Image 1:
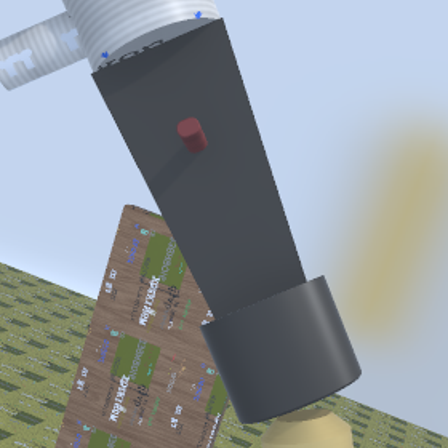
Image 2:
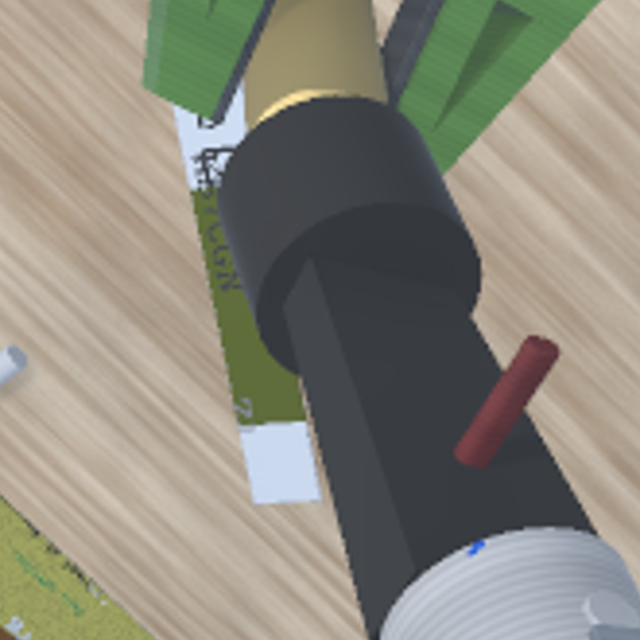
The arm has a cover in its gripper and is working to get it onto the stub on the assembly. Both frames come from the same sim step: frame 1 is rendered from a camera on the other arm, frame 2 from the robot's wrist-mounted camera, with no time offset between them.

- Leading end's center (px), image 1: (301, 398)
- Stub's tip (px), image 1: (303, 415)
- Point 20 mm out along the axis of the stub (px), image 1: (277, 224)
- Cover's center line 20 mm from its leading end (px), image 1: (227, 219)
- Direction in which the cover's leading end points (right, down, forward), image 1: [0.38, 0.91, 0.15]
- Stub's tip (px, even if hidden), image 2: (323, 172)
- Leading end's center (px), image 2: (324, 186)
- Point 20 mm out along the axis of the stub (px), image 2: (339, 344)
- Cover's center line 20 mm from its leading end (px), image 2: (412, 397)
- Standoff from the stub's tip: 1.8 mm
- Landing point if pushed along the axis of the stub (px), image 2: (323, 172)
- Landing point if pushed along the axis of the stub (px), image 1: (303, 415)
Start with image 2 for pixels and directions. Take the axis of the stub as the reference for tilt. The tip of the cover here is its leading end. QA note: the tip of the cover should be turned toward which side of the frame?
Right
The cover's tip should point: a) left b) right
b
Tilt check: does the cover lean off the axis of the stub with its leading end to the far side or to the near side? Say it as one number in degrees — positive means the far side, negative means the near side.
-9
